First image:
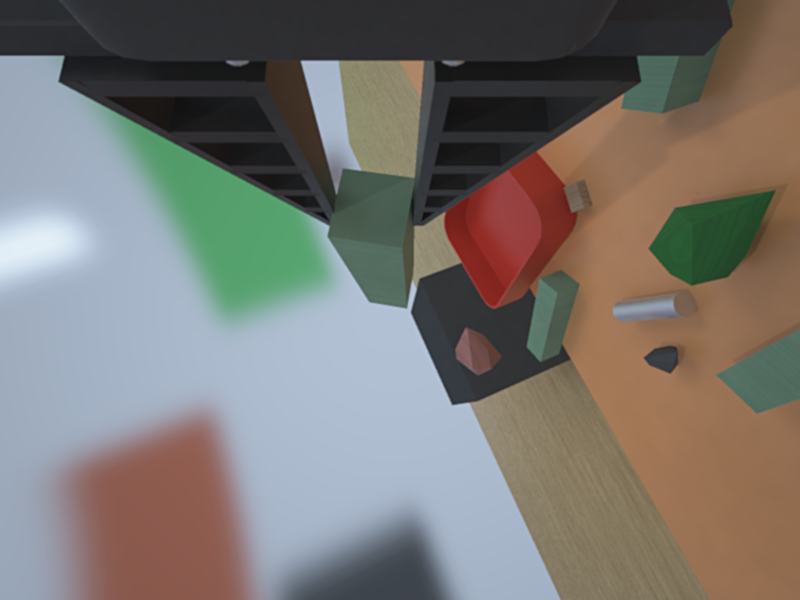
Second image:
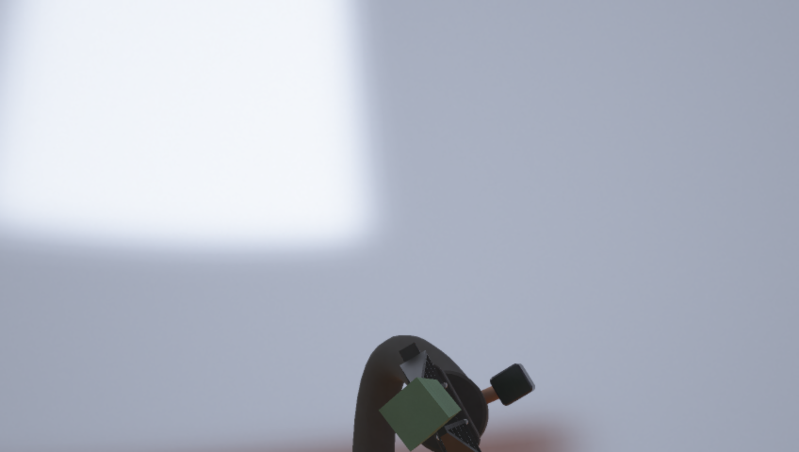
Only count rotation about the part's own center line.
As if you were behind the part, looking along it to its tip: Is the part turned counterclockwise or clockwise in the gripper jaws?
clockwise
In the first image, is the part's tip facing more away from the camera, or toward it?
away
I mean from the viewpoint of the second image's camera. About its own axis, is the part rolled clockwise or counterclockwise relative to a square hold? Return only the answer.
counterclockwise
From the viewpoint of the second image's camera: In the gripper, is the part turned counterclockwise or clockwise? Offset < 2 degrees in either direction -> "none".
counterclockwise
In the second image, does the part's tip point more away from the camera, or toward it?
toward
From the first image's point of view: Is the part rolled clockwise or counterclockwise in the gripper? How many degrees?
10.2 degrees clockwise
